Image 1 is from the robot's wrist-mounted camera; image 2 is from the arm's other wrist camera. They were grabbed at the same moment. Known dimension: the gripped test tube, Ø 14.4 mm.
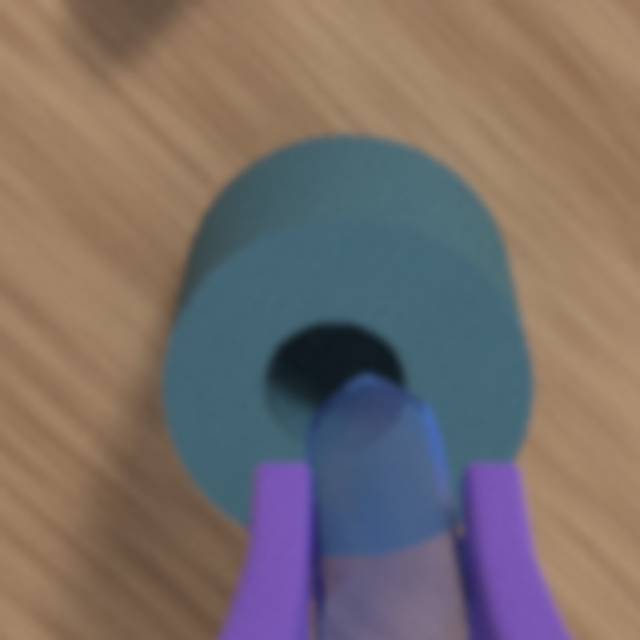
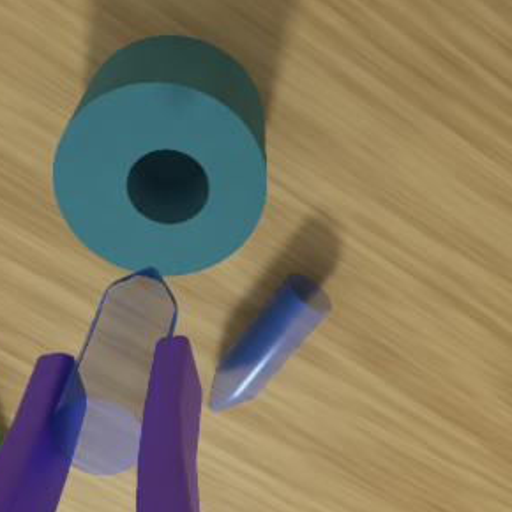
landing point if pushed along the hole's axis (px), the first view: (364, 321)
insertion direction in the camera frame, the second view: [0.03, -0.46, 0.89]
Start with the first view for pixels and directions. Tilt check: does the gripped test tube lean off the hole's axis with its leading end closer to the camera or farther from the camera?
closer
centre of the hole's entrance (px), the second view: (167, 187)
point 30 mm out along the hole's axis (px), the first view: (333, 499)
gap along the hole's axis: 20 mm
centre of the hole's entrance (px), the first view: (335, 388)
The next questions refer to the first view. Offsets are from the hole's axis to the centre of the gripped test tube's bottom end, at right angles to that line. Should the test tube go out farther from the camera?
Yes
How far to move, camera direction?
9 mm away from the camera.
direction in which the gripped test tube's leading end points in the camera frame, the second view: [0.08, -0.43, 0.90]
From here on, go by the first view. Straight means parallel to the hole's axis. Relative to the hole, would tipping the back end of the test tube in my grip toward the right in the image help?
No
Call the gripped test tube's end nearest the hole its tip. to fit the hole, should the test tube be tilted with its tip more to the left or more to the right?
right
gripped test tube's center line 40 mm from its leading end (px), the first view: (389, 581)
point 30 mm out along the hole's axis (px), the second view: (153, 259)
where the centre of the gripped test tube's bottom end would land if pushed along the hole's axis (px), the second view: (160, 226)
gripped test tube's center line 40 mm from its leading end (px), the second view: (109, 402)
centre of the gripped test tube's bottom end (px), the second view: (150, 274)
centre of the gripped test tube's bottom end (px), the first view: (366, 389)
